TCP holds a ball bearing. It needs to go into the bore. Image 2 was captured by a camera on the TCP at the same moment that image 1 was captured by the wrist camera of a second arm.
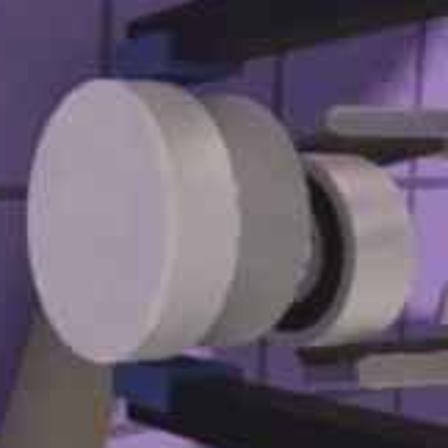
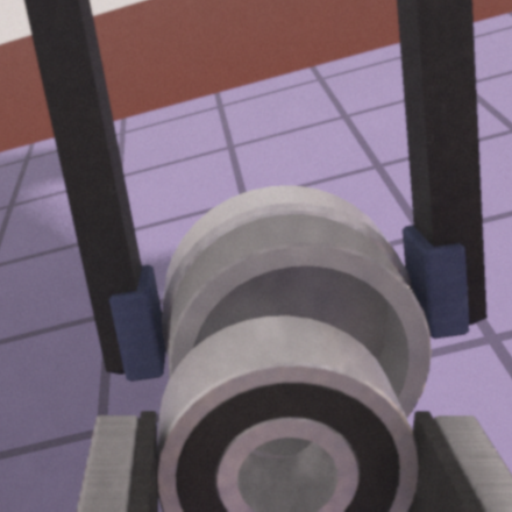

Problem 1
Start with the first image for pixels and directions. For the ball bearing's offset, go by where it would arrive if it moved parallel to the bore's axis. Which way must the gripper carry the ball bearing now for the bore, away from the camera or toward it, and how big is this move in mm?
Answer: Toward the camera, 1 mm.
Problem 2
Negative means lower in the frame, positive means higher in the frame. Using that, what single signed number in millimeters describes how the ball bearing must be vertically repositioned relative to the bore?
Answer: +5 mm
